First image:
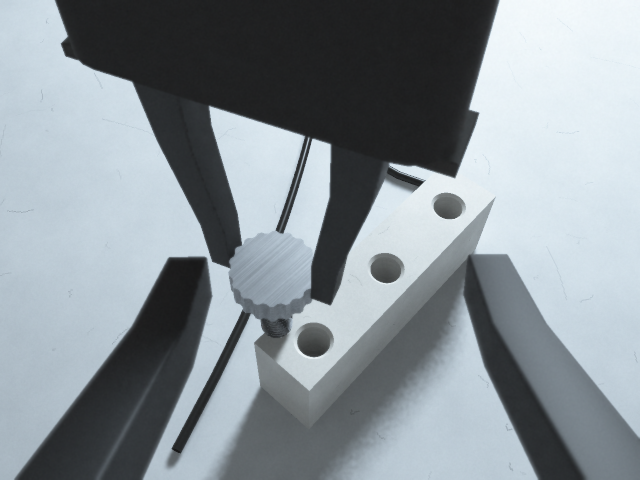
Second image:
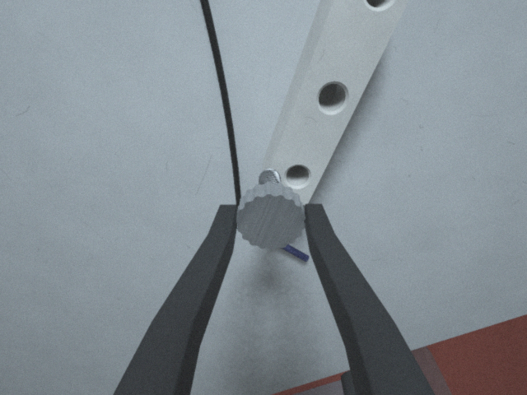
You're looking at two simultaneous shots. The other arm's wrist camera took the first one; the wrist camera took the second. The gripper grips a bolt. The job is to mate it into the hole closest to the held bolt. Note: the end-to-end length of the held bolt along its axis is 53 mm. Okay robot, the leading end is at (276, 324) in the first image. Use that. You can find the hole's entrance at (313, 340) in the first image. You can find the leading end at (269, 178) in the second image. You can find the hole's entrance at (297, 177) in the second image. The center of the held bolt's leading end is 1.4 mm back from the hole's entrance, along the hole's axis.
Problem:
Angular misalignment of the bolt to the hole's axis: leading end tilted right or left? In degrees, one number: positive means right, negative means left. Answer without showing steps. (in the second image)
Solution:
0
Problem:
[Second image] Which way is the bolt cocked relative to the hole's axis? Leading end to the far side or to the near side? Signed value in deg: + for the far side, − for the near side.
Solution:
0
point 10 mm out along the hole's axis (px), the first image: (314, 331)
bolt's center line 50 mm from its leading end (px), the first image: (273, 271)
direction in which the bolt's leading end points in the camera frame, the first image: [-0.02, 0.57, 0.82]
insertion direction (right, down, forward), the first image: [-0.02, 0.58, 0.82]
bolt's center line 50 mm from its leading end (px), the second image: (270, 219)
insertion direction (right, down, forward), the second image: [0.02, -0.53, 0.85]
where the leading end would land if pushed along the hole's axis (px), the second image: (269, 177)
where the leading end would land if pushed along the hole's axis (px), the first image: (277, 325)
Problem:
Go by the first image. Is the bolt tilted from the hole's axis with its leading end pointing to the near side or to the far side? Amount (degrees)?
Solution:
far side, 1 degree
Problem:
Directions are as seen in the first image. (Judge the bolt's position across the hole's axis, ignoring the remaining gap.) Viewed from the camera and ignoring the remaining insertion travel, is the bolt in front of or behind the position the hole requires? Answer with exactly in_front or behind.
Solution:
behind
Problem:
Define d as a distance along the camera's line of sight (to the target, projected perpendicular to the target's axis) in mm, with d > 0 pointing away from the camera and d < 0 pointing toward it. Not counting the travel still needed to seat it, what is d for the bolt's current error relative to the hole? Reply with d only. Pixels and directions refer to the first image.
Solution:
8.7
